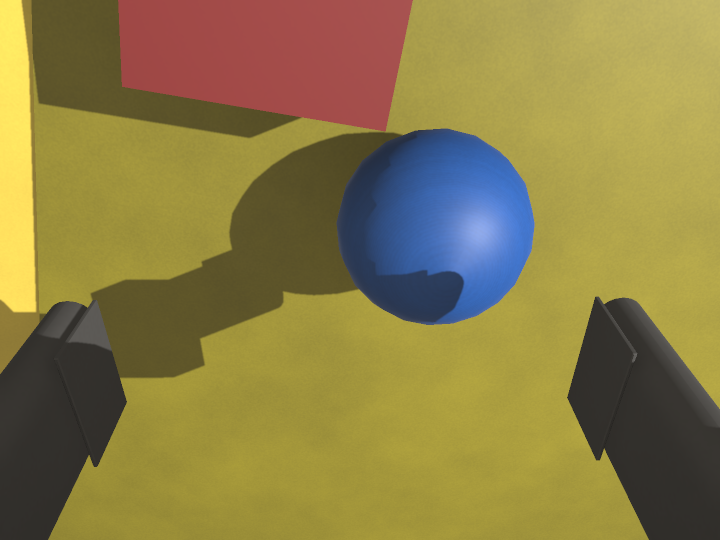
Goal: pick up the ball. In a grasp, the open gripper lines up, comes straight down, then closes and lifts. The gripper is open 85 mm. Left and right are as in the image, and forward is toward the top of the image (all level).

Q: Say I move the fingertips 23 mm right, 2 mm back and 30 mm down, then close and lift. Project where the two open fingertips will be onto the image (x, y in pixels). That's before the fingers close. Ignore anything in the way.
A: (260, 272) and (629, 270)

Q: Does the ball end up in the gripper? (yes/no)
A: no

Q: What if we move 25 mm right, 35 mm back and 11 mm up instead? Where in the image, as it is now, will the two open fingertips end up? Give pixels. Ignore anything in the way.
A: (264, 526) and (688, 519)

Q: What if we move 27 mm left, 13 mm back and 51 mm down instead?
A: (90, 266) and (405, 264)

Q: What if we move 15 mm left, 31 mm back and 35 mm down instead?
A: (128, 358) and (451, 355)
